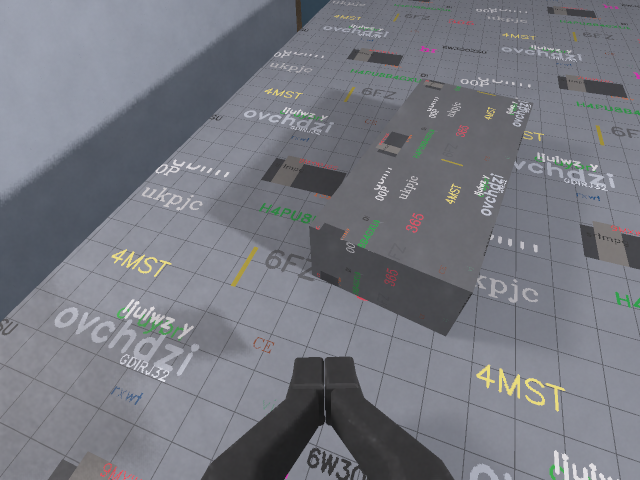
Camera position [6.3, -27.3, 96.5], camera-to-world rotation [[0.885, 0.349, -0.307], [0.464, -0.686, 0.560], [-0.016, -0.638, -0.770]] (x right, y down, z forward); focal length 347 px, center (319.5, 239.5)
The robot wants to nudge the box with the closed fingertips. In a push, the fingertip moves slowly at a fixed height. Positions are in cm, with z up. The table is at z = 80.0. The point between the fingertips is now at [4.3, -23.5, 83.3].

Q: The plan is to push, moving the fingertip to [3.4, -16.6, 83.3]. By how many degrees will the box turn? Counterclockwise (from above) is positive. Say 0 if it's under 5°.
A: 0

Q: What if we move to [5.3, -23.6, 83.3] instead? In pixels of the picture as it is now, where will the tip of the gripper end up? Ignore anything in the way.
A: [347, 391]

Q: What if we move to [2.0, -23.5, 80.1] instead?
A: [282, 376]
